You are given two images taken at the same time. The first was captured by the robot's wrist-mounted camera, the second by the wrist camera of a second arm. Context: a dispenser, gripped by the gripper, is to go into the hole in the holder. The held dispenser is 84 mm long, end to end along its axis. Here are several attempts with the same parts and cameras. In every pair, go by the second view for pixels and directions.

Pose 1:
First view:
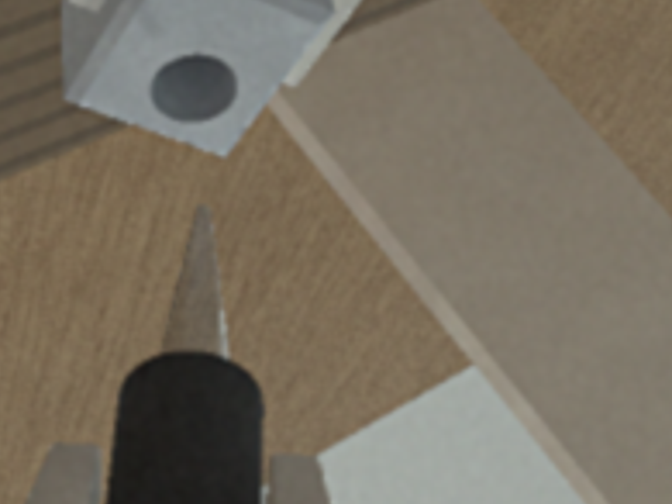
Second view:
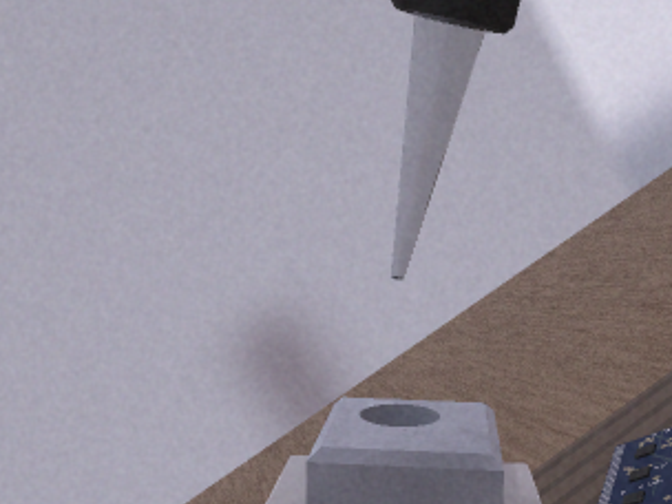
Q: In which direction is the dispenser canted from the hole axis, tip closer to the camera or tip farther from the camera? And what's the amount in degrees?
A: 6° farther
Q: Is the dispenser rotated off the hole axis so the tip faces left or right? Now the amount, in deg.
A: 10° left
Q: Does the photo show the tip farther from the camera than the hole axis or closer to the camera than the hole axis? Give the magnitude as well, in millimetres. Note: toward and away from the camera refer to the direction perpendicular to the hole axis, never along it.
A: 2.6 mm farther
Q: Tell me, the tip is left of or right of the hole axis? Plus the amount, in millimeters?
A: 1.1 mm left
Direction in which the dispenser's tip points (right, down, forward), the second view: [-0.20, 0.89, 0.40]

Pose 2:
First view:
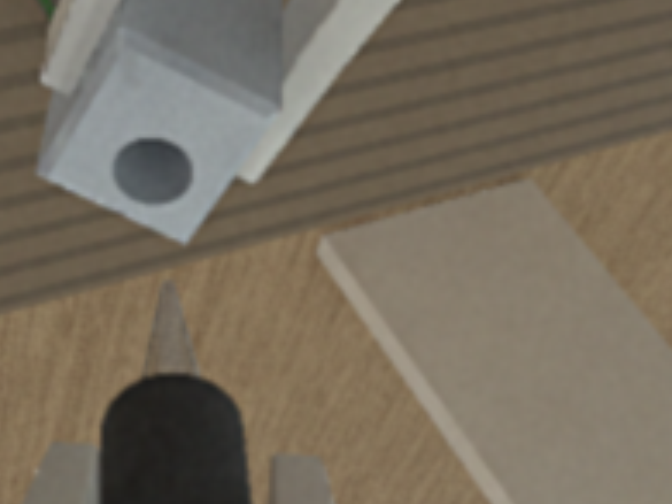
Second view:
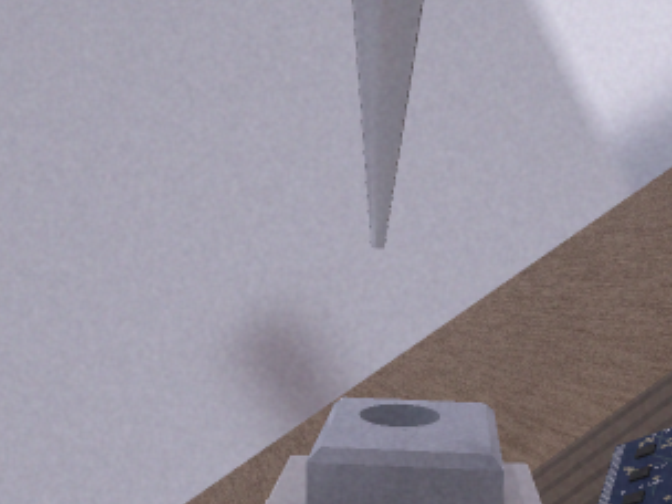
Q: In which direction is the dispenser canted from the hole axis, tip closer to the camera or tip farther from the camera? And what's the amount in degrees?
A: 13° farther
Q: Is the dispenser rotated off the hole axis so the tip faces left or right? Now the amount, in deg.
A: 1° left
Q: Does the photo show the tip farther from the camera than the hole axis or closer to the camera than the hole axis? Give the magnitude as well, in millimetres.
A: 1.0 mm closer
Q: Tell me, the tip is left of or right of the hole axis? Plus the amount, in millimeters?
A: 4.3 mm left
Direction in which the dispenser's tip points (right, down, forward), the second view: [-0.05, 0.85, 0.52]

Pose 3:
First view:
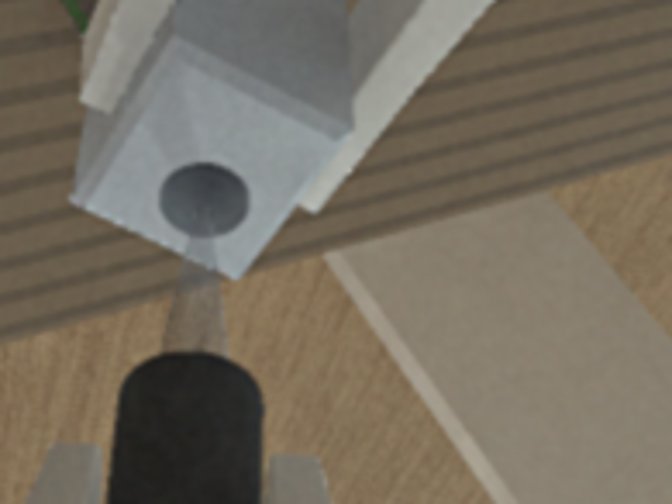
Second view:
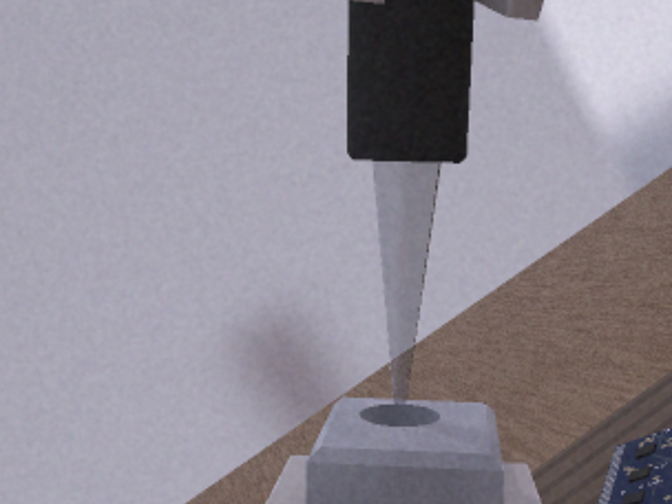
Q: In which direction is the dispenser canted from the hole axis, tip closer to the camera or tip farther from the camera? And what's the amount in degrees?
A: 0°
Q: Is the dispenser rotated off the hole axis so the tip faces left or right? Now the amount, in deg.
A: 0°
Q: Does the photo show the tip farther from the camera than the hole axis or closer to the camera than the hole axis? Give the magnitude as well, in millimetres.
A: 0.0 mm
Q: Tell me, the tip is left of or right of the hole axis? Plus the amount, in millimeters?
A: 0.0 mm
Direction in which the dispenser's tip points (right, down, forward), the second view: [-0.03, 0.95, 0.31]

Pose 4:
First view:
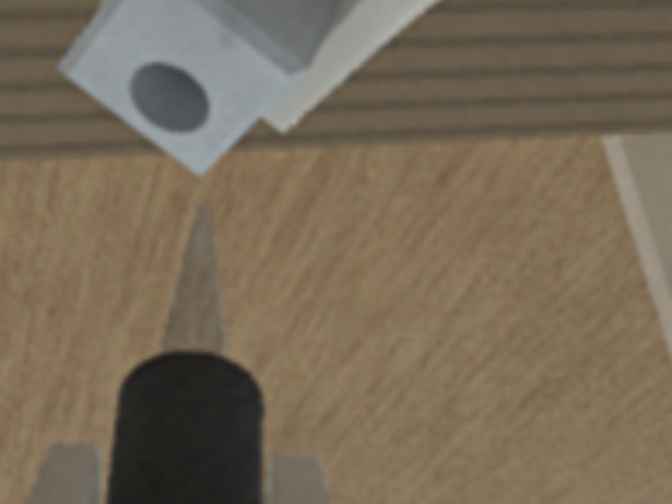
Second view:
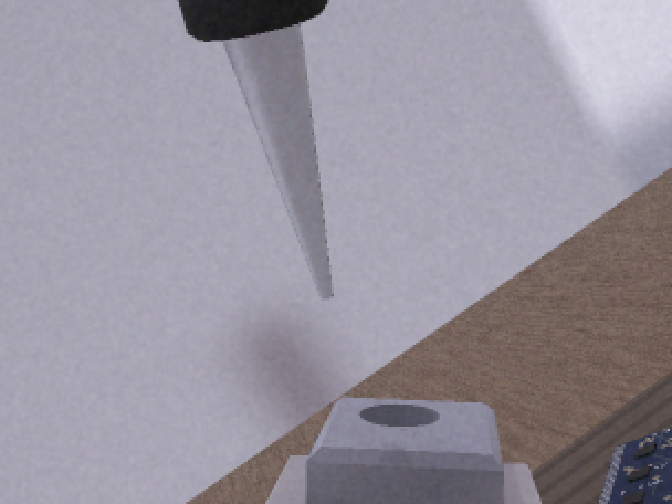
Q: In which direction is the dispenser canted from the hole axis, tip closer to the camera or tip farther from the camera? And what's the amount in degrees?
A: 16° farther
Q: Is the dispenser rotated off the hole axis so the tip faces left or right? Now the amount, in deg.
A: 12° right
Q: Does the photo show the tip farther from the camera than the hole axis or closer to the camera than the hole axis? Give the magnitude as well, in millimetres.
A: 6.1 mm closer
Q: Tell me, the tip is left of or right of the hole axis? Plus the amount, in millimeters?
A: 12.2 mm left
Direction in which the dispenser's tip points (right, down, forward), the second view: [0.18, 0.81, 0.56]

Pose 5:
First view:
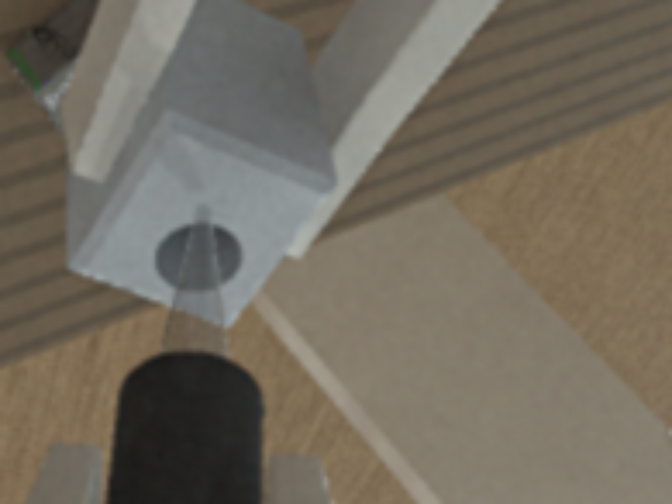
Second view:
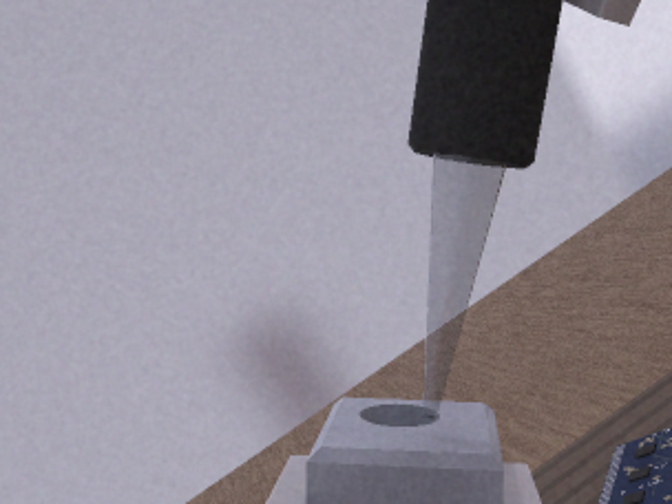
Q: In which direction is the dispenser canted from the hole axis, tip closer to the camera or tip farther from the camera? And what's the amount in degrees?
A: 3° closer
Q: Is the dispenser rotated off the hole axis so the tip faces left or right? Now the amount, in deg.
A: 7° left
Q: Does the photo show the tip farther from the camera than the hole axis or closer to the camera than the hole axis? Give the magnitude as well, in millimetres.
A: 10.5 mm closer
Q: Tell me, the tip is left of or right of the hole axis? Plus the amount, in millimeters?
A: 5.0 mm right
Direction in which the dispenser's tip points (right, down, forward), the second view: [-0.14, 0.95, 0.26]
